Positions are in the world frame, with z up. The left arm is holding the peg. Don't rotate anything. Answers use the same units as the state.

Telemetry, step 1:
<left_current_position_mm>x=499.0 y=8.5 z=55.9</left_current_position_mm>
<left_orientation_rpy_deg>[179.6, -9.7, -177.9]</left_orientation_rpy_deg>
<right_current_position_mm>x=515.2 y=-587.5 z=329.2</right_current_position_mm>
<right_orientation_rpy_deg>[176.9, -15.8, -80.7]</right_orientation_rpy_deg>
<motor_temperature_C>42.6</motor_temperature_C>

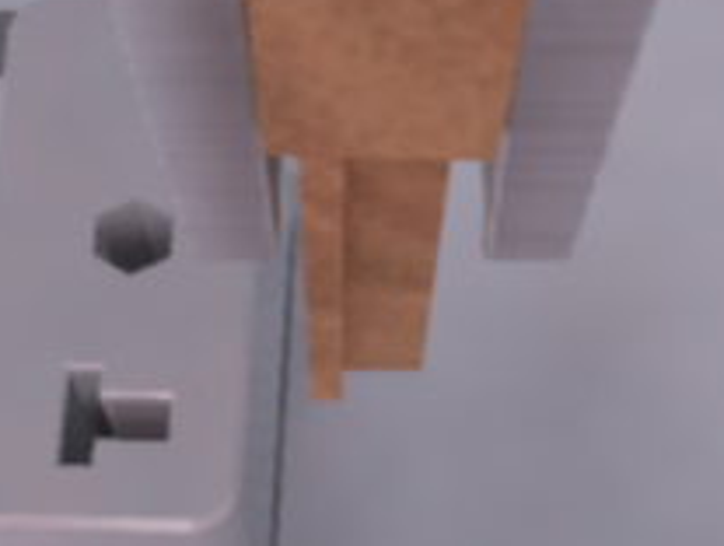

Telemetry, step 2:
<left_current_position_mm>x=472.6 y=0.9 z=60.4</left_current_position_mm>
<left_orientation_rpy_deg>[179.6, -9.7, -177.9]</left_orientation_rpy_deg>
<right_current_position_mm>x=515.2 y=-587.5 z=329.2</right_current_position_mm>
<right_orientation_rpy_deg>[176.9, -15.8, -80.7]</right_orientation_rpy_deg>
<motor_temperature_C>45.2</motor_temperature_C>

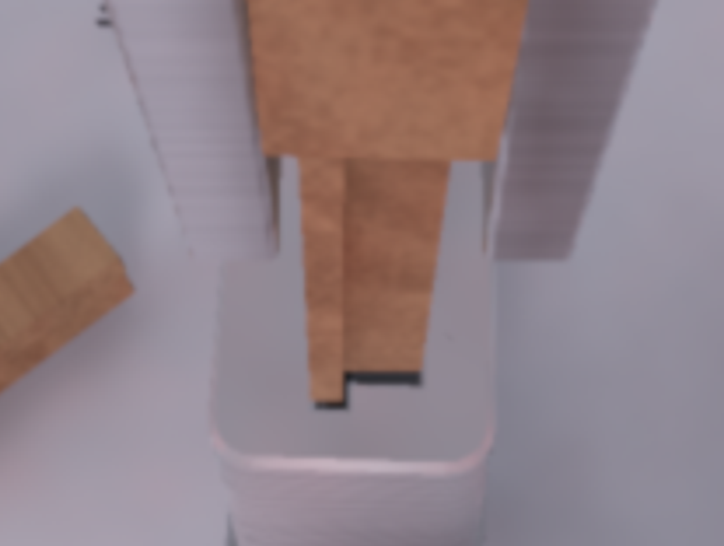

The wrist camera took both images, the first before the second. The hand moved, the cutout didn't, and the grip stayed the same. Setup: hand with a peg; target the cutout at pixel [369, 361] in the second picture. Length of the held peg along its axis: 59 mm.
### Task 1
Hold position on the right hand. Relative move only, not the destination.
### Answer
x=0.0 y=0.0 z=0.0
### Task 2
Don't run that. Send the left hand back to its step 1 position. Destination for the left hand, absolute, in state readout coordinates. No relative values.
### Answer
x=499.0 y=8.5 z=55.9
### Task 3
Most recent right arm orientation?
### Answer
[176.9, -15.8, -80.7]
